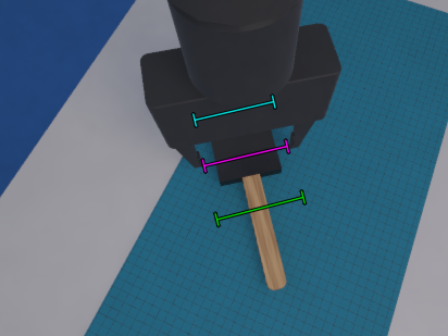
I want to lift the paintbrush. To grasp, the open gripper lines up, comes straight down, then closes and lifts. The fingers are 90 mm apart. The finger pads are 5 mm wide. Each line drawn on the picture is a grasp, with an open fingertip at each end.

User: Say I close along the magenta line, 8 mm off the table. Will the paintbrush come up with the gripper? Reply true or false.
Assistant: true
